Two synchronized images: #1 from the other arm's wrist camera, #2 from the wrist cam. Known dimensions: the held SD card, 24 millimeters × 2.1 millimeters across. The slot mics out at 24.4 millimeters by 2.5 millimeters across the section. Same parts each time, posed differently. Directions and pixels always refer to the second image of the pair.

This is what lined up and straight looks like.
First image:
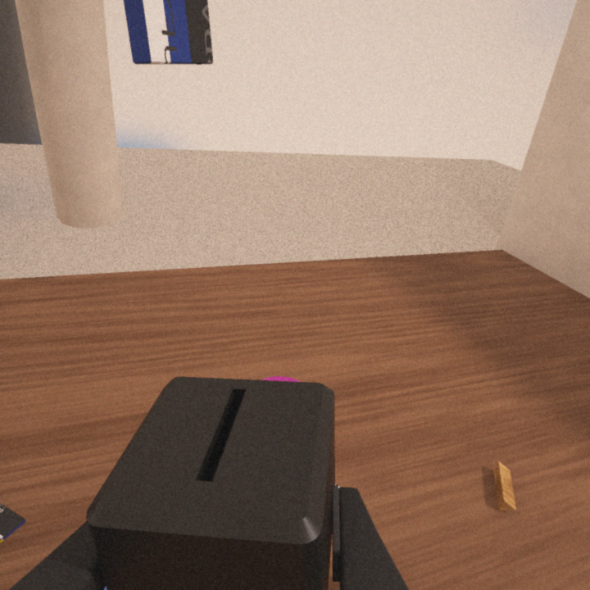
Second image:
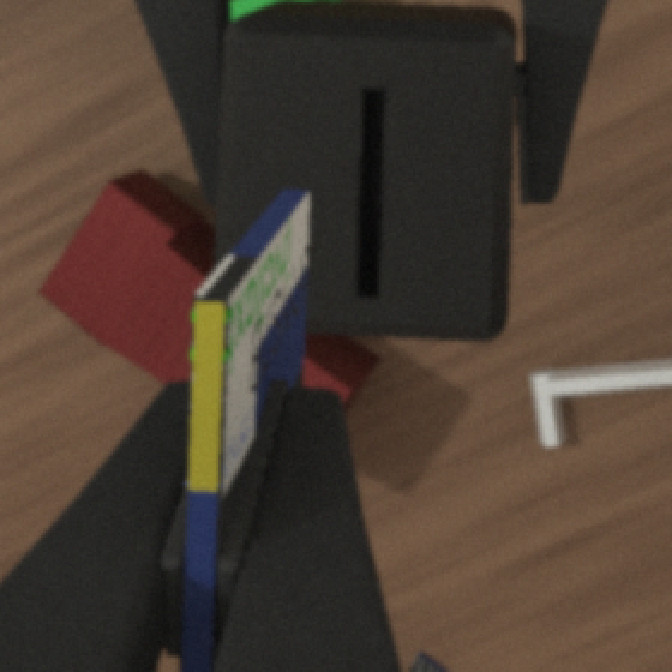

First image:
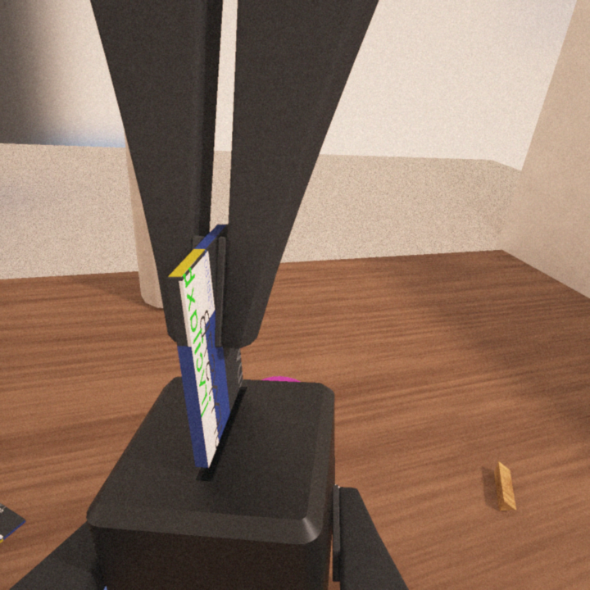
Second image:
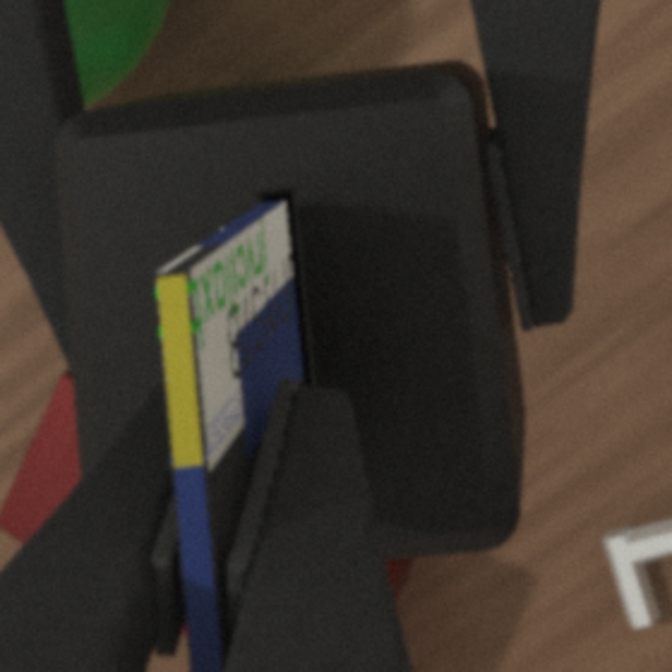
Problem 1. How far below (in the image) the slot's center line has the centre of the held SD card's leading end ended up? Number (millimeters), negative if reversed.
0.2
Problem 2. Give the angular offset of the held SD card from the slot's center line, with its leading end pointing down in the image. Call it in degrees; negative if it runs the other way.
0
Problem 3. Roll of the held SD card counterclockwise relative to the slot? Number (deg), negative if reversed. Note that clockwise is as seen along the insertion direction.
0
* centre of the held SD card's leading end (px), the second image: (288, 356)
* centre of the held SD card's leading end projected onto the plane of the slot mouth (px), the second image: (292, 351)
